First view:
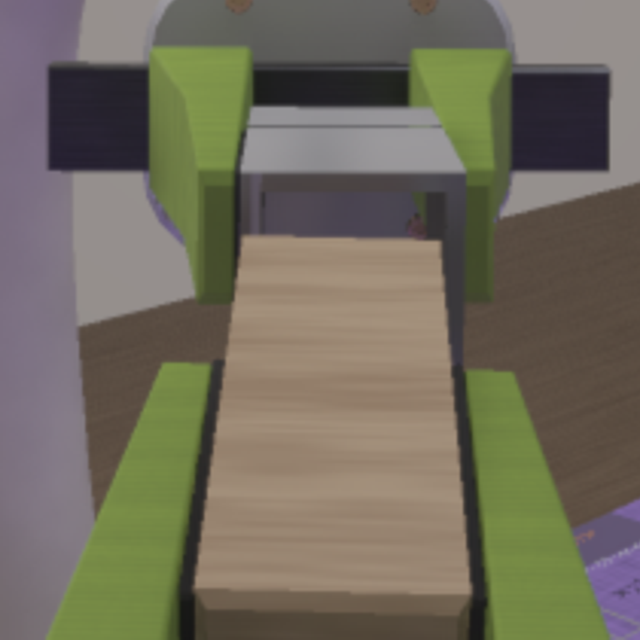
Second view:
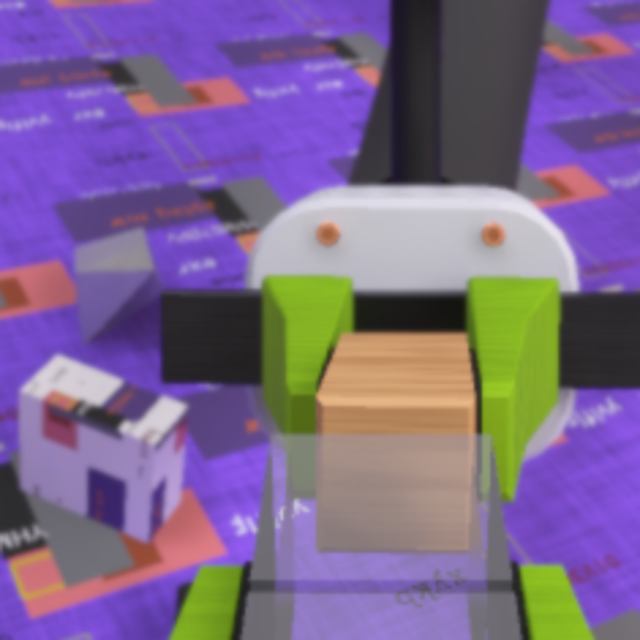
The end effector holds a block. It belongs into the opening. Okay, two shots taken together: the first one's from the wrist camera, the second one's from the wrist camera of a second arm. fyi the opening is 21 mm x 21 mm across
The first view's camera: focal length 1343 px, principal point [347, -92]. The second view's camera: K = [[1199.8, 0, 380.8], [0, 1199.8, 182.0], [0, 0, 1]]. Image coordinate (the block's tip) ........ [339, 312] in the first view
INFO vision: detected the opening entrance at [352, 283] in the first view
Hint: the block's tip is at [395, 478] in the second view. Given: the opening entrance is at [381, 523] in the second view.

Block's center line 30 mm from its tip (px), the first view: [333, 540]
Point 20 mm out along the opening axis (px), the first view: [361, 349]
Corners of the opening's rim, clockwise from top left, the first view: [260, 191], [446, 191], [443, 374], [258, 375]
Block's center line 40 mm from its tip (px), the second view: [403, 401]
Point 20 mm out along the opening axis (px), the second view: [381, 427]
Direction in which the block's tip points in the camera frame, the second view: [-0.04, 0.06, -1.00]
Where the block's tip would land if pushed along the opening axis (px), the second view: [396, 524]
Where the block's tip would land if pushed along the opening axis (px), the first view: [336, 284]

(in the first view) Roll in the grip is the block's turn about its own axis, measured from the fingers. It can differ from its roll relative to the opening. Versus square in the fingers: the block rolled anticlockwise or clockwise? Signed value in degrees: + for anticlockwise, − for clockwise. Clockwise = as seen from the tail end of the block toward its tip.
0

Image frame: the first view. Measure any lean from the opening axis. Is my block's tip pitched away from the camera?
No.

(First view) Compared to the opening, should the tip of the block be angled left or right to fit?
Left.

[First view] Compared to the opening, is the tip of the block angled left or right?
Right.

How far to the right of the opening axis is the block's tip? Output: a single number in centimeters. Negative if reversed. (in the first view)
-0.18

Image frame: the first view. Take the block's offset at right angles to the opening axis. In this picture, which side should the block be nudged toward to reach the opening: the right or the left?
It should be nudged toward the right.

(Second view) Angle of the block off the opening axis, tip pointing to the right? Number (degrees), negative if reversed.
-2

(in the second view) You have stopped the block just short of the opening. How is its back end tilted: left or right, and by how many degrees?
Right, 2°
